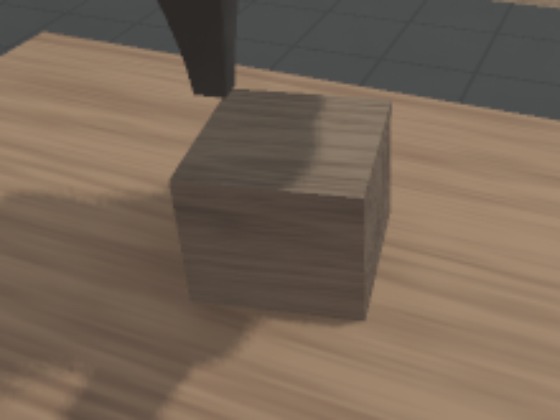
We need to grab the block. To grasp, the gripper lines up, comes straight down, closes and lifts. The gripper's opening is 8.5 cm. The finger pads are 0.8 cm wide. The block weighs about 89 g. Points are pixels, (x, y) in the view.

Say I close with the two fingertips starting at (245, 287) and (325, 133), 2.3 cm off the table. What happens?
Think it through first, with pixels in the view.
Way in: clear.
The fingers overlap it by 2.4 cm from their tips.
Width at the pads: 5.6 cm
Once gripped, the pads press on it head-on.
Weight: about 89 g
Center of mass: (292, 198), 0.0 cm horizontally from the middle of where it's gripped
The pads can hold that.
Answer: It's held firmly, and lifts cleanly.
